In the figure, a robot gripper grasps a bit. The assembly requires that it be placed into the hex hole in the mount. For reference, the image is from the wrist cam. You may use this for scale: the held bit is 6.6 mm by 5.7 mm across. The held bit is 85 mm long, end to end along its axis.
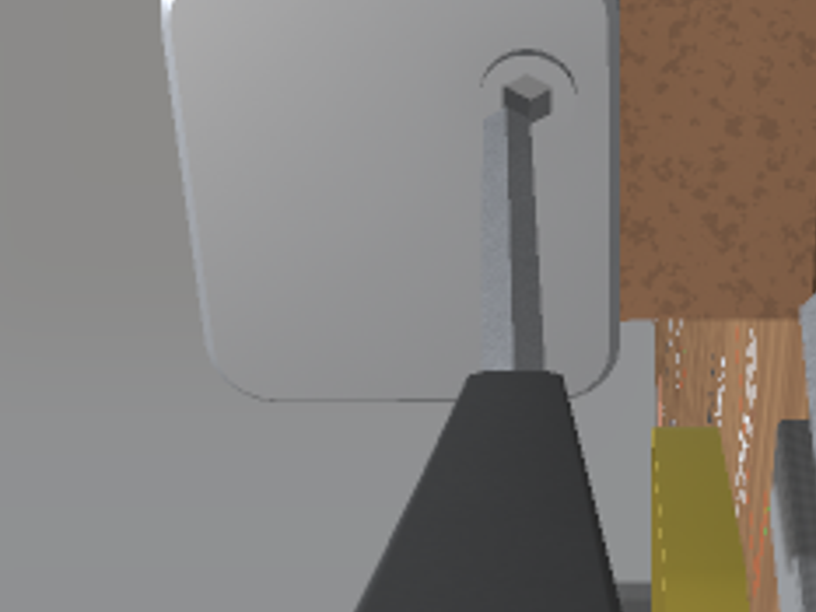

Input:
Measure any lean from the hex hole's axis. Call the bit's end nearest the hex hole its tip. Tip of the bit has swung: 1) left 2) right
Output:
1

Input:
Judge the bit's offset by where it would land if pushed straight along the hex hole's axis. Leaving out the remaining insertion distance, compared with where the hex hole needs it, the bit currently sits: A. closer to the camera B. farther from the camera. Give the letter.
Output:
B

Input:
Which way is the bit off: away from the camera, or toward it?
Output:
away

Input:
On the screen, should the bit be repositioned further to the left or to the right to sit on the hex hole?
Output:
It should be repositioned further to the right.
